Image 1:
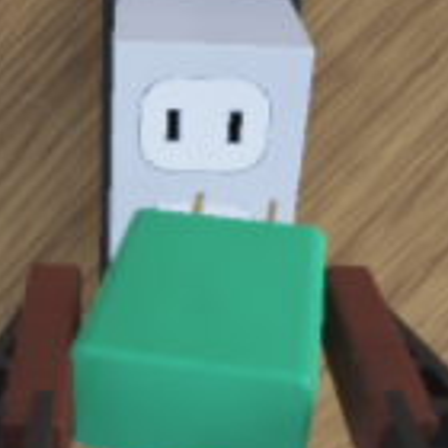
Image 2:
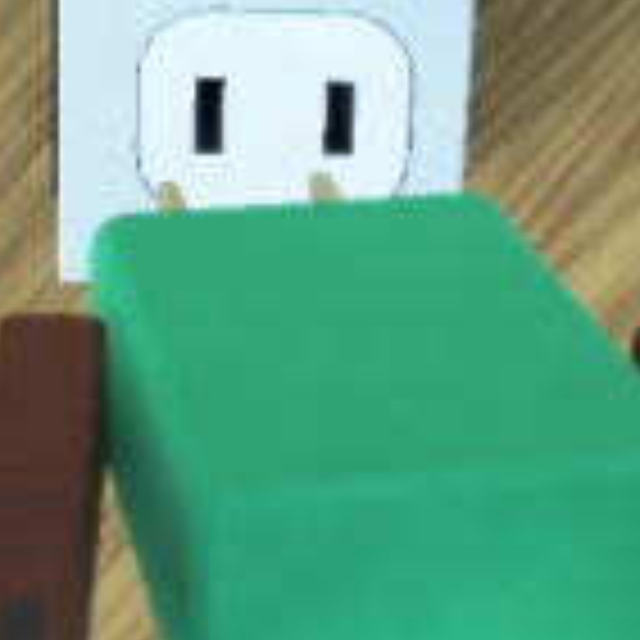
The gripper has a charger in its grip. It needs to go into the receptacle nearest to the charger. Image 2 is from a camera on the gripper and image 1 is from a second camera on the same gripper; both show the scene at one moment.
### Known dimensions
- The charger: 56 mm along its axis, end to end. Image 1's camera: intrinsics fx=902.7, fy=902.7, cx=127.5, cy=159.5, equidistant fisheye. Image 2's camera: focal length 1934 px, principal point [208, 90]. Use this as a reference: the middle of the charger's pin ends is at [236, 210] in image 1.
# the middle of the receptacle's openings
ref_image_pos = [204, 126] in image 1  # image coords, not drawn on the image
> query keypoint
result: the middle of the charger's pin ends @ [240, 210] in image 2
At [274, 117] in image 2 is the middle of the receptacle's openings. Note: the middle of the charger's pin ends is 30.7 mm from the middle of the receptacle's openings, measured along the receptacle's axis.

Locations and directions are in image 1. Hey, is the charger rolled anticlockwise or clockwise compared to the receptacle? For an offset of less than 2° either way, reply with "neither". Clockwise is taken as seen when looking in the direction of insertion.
neither
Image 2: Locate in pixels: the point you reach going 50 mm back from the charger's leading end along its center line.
[425, 547]
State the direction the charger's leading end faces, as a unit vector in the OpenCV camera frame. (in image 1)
[0.21, -0.41, 0.89]
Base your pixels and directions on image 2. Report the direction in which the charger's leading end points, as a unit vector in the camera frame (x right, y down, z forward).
[-0.20, -0.34, 0.92]
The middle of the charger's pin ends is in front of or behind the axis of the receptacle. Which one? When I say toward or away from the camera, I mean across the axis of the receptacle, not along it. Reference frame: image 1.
Behind
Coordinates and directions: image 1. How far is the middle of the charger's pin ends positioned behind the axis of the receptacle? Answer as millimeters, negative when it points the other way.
2
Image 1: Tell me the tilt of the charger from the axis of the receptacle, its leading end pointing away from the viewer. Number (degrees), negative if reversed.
5.8
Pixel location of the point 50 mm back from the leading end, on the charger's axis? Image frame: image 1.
[194, 386]
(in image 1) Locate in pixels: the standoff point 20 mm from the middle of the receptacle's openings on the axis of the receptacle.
[211, 173]
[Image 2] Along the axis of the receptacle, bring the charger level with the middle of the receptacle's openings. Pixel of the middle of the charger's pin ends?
[236, 101]
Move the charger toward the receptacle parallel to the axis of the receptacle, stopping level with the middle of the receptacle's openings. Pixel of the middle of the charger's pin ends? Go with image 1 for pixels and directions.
[221, 133]
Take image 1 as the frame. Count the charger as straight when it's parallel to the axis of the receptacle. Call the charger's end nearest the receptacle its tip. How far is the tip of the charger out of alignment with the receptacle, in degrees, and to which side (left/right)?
10.8 degrees, right
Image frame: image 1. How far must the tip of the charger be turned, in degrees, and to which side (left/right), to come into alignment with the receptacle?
10.8 degrees, left
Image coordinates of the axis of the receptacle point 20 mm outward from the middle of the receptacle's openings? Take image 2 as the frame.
[281, 185]
